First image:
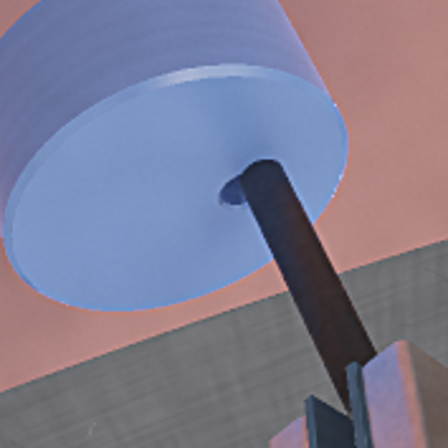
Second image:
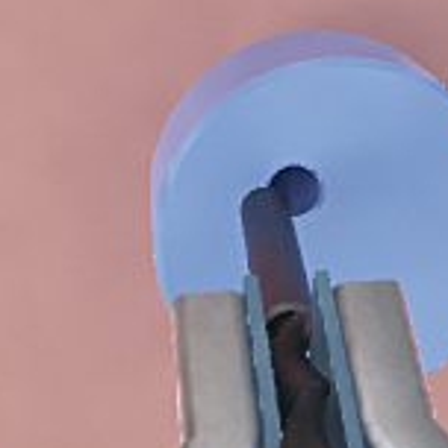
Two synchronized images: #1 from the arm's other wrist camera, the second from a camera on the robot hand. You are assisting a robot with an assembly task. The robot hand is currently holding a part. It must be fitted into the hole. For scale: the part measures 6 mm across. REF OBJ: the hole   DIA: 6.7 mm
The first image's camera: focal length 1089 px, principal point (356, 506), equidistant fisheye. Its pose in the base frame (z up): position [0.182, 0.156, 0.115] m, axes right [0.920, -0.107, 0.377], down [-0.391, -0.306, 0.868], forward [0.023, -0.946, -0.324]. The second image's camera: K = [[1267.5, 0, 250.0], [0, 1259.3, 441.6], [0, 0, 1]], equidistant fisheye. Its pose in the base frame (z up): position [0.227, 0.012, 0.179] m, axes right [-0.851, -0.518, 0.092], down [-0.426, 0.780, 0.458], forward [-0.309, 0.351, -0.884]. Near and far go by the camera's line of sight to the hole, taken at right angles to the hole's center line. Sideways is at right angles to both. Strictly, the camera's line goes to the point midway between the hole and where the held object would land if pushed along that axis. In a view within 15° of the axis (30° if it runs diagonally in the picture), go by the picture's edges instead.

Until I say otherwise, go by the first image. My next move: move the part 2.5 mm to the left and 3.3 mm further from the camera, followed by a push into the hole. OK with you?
Not yet. Swing the part's back end 3 deg further from the camera, pivoting on its leading end. Then make that move, and slide it straight in.
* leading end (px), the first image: (259, 173)
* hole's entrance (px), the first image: (246, 191)
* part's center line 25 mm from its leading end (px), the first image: (331, 321)
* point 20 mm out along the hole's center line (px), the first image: (299, 310)
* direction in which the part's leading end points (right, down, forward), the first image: [-0.38, -0.85, 0.37]
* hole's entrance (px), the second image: (294, 192)
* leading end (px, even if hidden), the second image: (264, 208)
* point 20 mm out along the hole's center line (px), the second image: (317, 242)
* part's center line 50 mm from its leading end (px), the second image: (300, 392)
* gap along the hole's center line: 0.7 mm
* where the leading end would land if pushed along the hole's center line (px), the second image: (264, 206)
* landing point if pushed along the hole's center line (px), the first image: (257, 169)
